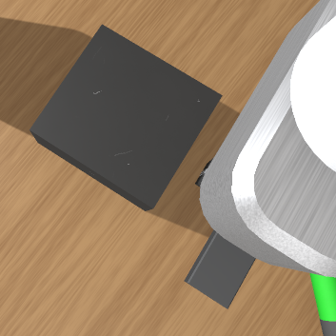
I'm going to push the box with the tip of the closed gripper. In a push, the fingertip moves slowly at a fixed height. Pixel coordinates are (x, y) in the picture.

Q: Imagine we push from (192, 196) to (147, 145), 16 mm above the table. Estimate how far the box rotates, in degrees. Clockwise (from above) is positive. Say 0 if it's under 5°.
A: 0
